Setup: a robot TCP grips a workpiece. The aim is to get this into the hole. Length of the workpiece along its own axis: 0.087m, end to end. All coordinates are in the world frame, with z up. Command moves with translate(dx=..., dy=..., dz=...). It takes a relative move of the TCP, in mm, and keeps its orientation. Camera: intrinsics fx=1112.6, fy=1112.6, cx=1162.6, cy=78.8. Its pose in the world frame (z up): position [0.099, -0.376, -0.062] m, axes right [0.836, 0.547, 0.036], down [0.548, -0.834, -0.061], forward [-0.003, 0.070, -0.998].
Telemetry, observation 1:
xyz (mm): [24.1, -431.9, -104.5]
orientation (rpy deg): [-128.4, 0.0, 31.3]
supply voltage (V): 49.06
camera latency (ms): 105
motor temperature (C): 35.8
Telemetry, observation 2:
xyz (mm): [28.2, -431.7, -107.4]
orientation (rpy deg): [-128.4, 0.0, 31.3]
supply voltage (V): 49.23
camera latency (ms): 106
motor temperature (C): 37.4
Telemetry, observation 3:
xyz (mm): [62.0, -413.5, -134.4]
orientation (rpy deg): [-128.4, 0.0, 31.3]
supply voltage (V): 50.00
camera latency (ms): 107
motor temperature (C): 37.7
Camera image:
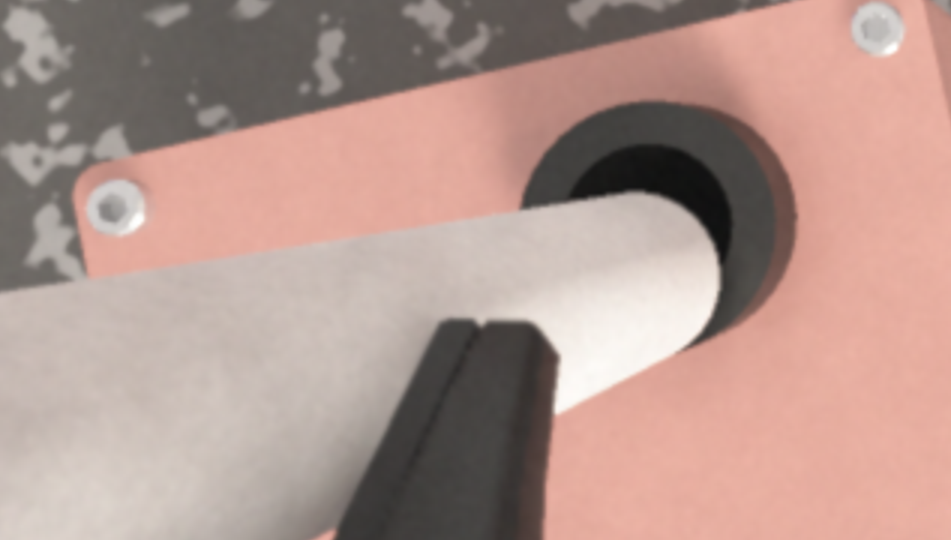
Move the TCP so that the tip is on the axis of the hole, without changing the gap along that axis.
translate(dx=-2.6, dy=4.3, dz=0.0)
